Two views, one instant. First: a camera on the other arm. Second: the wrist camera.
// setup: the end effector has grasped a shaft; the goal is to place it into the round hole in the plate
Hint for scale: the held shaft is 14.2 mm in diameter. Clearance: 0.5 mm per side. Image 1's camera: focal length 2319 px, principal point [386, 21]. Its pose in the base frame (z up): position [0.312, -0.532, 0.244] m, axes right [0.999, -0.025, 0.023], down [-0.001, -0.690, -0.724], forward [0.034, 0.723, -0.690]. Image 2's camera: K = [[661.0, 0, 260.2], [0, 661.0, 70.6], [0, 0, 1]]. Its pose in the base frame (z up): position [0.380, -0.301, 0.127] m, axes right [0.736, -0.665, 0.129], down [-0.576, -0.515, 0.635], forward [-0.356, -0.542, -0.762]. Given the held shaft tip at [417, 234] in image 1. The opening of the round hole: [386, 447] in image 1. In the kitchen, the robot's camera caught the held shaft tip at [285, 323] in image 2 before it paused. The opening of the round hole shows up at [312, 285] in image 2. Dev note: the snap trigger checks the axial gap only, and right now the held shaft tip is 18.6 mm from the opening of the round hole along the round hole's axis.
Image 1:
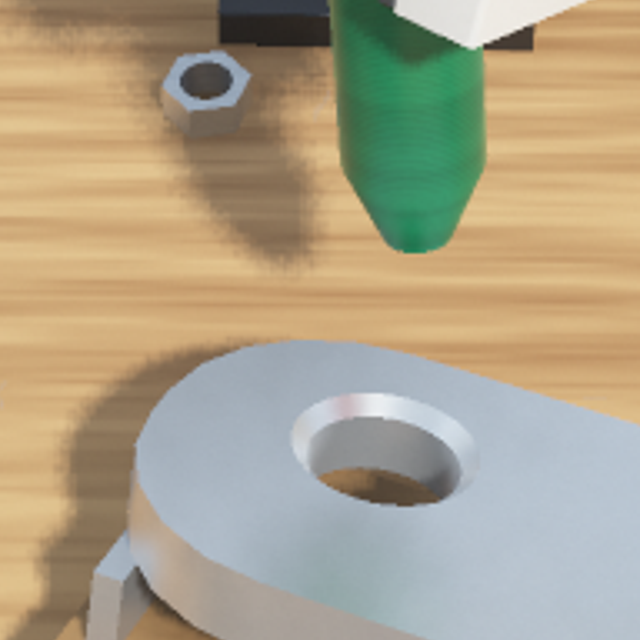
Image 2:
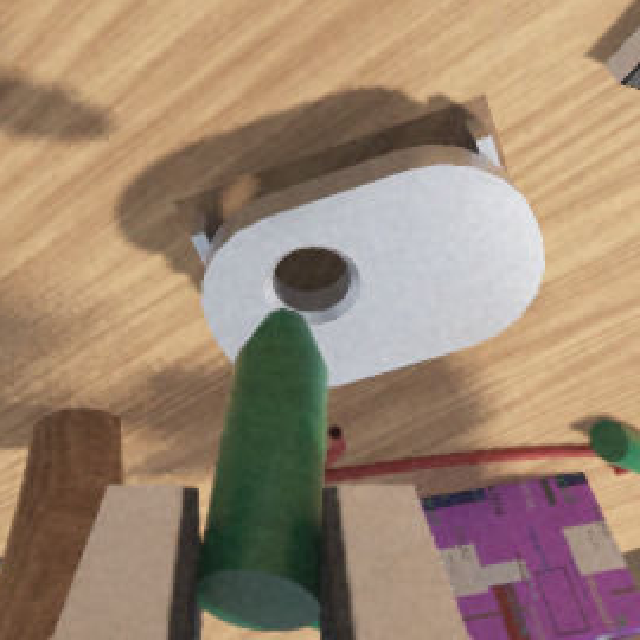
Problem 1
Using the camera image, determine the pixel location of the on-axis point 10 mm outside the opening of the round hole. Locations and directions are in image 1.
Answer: [401, 360]
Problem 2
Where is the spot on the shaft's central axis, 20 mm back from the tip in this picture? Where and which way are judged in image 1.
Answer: [408, 52]
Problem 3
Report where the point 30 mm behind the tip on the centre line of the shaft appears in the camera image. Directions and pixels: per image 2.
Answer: [264, 526]
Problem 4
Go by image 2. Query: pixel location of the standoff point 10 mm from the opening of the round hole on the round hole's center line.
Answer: [316, 323]
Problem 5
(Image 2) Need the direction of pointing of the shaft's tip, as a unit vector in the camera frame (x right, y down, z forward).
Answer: [0.12, -0.49, 0.86]
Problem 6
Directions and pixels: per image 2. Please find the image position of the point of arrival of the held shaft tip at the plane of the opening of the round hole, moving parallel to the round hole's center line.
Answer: [282, 253]
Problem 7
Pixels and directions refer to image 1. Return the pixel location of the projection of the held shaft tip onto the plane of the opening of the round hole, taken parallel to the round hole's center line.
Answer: [390, 394]
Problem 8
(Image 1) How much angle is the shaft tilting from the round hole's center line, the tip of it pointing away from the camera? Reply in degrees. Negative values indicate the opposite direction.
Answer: +4
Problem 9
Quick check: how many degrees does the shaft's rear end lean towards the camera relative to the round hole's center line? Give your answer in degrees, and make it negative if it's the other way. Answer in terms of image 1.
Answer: +4
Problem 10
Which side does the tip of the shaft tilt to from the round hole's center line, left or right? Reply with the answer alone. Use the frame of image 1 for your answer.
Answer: right
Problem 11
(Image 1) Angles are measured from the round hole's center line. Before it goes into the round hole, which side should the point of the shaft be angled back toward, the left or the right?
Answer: It should be angled back toward the left.
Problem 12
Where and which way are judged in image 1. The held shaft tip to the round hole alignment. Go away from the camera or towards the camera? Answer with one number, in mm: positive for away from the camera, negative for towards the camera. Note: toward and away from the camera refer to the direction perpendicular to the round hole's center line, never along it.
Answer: -9
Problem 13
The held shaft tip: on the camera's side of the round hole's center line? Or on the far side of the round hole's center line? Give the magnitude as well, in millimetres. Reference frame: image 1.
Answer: far side, 9 mm
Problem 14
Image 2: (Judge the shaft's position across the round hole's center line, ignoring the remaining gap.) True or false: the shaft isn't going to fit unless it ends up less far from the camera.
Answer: False
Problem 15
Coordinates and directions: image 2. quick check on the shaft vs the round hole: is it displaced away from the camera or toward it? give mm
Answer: toward the camera, 8 mm
